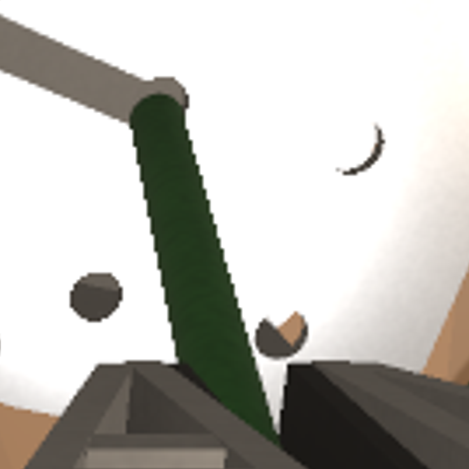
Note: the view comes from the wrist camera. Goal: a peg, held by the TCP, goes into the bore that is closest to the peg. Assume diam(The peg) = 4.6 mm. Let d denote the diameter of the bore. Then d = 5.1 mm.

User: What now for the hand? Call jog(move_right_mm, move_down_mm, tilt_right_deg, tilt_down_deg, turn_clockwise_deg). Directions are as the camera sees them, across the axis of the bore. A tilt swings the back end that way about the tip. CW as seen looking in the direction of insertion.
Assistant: jog(0.8, -0.7, 8, -5, 0)
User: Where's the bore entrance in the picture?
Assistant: (160, 104)
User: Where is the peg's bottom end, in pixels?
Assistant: (156, 119)
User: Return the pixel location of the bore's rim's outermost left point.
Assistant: (131, 104)
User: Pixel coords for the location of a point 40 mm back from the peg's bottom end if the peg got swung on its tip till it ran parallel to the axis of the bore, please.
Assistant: (307, 269)
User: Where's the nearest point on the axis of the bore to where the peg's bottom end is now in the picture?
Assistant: (167, 111)
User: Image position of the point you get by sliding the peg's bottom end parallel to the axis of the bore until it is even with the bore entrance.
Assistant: (149, 112)
